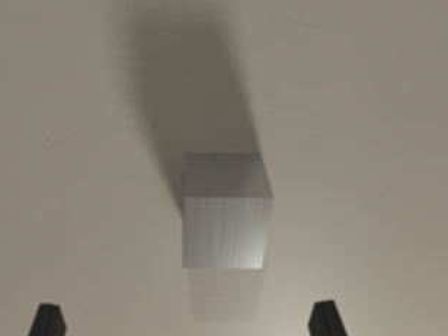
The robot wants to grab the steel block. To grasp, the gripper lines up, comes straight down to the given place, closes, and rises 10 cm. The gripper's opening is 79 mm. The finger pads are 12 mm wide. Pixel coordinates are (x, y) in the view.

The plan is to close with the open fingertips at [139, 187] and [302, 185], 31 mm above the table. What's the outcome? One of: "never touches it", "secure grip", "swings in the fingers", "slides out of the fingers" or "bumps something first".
secure grip
